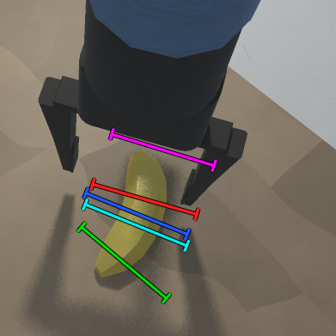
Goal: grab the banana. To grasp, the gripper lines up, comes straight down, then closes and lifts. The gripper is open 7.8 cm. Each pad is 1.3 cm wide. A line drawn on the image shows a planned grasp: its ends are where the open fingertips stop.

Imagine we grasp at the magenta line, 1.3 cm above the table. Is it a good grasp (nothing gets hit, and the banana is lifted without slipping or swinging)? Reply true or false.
false
